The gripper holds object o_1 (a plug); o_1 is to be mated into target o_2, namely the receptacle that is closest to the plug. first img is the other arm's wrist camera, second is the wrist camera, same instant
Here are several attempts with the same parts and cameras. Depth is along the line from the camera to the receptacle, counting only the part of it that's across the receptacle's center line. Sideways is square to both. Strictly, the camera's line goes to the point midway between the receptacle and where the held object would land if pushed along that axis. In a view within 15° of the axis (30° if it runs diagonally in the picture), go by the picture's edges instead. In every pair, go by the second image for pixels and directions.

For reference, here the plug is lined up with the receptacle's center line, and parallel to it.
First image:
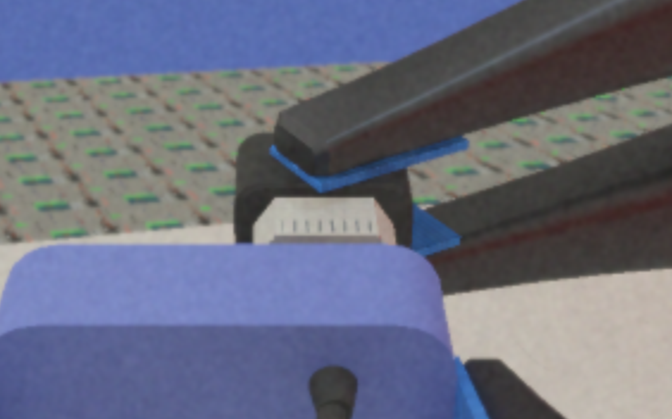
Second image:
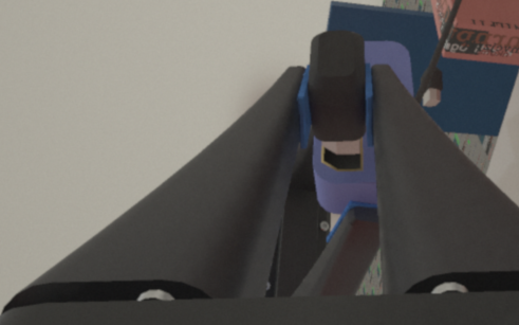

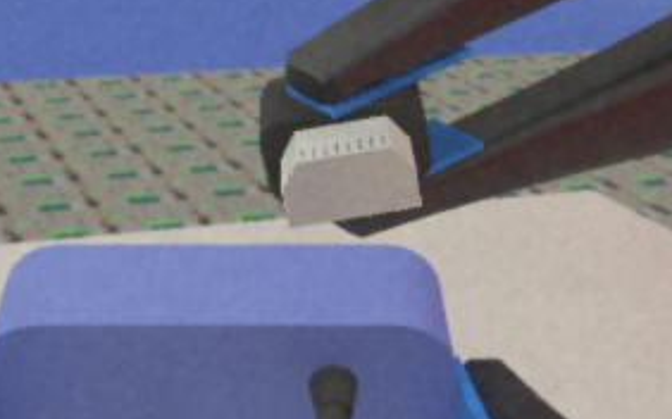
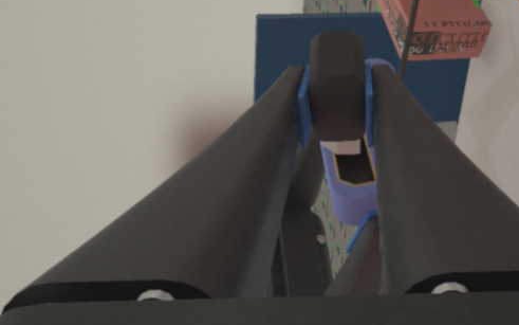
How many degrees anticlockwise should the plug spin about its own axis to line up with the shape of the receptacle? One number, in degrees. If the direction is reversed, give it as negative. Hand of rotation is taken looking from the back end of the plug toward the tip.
+11

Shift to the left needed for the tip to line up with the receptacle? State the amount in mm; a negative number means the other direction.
-3

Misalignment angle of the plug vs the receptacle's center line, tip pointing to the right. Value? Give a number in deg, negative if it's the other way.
0

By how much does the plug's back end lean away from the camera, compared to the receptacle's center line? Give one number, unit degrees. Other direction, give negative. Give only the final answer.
0
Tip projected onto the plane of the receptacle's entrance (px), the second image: (344, 170)

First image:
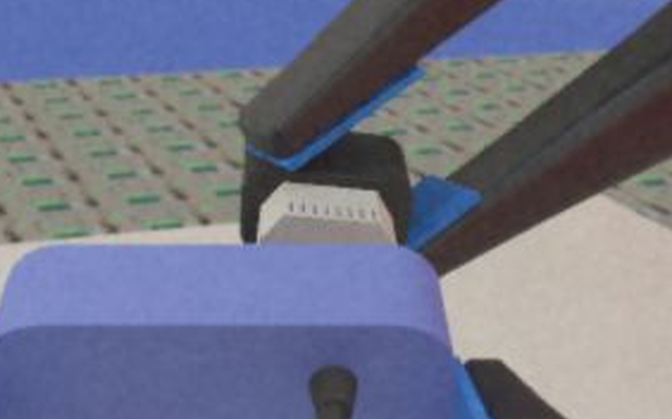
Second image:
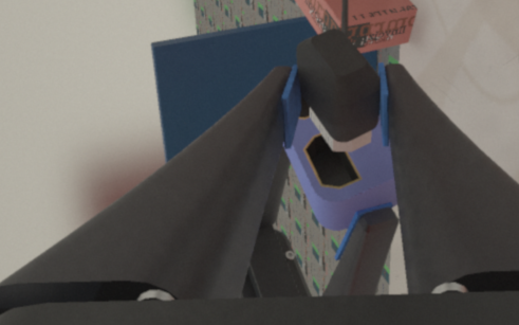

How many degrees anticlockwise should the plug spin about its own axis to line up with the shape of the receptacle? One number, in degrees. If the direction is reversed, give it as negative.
-6

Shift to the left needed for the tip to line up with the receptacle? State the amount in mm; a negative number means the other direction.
+3

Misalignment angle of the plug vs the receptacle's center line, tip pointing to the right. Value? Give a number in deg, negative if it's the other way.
-2

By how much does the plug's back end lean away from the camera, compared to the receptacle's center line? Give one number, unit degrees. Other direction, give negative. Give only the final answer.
+1
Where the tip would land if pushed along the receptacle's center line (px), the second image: (339, 158)

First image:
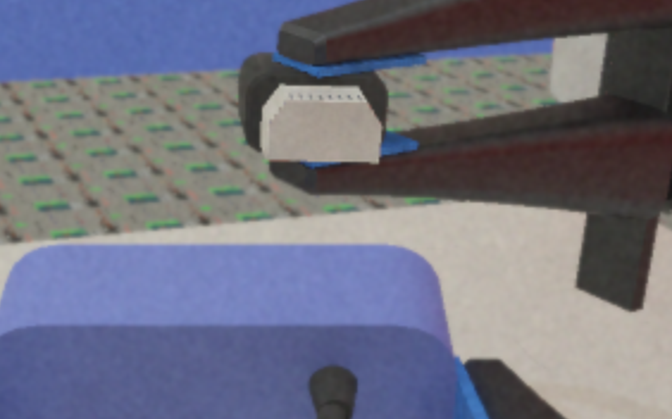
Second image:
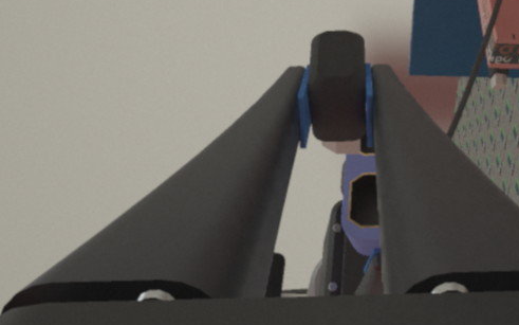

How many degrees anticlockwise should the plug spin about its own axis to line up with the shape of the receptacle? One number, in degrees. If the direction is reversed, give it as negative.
-4

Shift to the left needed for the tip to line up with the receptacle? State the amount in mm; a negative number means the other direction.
+3

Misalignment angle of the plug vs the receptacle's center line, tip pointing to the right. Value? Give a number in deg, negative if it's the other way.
-12

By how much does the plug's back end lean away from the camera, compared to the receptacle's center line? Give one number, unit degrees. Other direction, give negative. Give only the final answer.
+1
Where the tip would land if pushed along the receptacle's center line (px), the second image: (375, 203)
